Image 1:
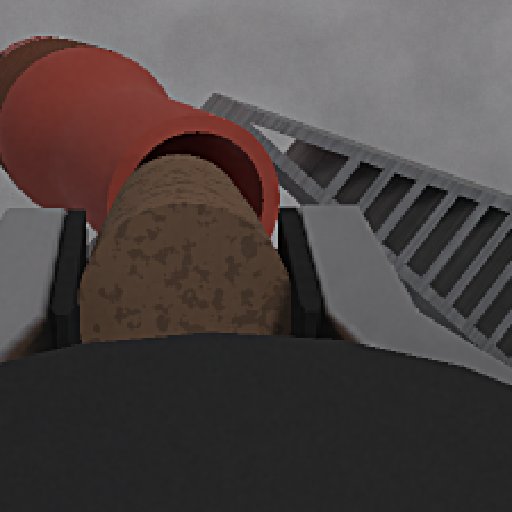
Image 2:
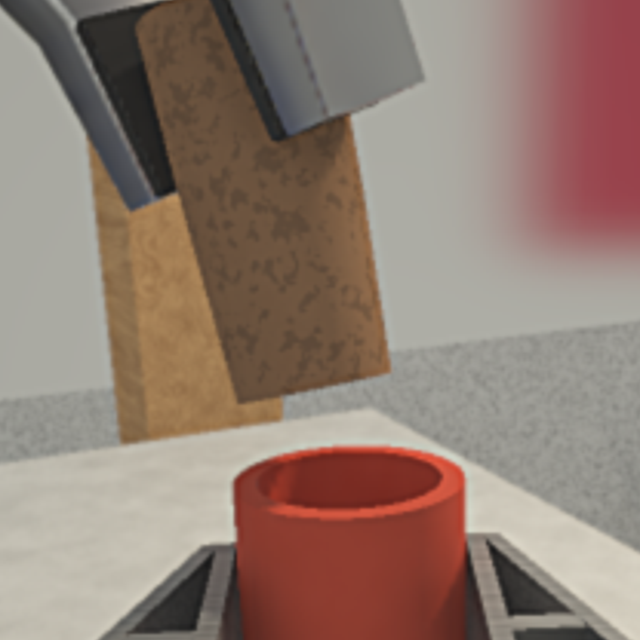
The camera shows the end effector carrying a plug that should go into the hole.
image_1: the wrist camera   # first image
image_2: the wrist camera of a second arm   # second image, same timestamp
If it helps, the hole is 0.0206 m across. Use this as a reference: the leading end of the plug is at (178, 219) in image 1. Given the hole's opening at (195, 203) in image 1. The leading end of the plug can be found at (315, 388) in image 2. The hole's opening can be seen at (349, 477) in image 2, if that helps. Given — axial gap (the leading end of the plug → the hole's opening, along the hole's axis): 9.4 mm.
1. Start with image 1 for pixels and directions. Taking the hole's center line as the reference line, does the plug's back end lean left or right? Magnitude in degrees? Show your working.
Tip at (178, 219)
30 mm back along its center line: (183, 280)
If it were straight, that would be at (257, 276)
The difference has a component of 71.0 px left
At about 9.02 px/mm, that's 71.0 / 9.02 = 7.9 mm
Its back end leans asin(7.9 / 30) = 15° that way, so its tip points right
=> 15 degrees left
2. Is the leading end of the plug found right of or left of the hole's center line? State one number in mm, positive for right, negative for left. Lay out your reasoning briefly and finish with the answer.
Tip at (178, 219), hole at (195, 203)
Gap along the axis ≈ 9.4 mm
Pushed straight in, it lands at (160, 205)
Its miss has a component of 35.4 px left
Scale that way ≈ 6.83 px/mm
Offset = 35.4 / 6.83 = 5.2 mm
=> -5.2
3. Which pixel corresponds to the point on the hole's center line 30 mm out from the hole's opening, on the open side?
(271, 252)
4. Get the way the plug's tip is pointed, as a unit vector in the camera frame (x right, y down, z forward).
[-0.03, -0.09, 1.00]
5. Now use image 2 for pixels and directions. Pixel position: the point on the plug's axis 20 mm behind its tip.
(276, 209)
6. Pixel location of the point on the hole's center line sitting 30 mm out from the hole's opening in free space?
(338, 199)
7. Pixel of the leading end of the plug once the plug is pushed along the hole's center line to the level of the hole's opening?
(319, 468)
